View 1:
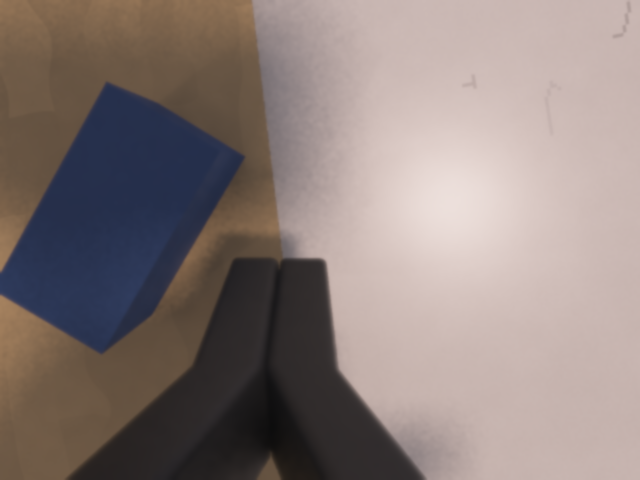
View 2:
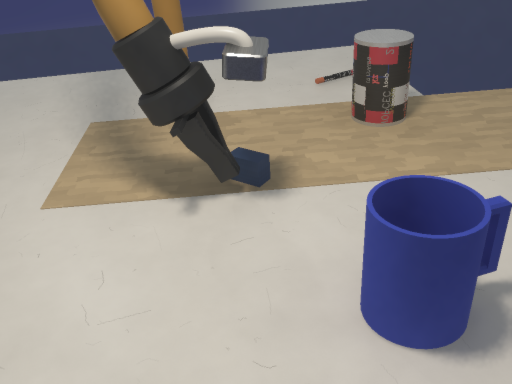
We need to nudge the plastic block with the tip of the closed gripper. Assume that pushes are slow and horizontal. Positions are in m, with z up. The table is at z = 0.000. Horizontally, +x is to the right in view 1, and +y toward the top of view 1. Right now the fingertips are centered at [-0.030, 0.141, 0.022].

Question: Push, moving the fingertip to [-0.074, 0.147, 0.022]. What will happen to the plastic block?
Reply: It slides, and turns clockwise by about 55° (seen from above).

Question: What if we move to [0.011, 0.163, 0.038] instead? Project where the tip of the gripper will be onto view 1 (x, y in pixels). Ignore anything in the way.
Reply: [526, 189]

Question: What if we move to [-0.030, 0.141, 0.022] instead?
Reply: [278, 306]

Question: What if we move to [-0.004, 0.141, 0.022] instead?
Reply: [418, 306]
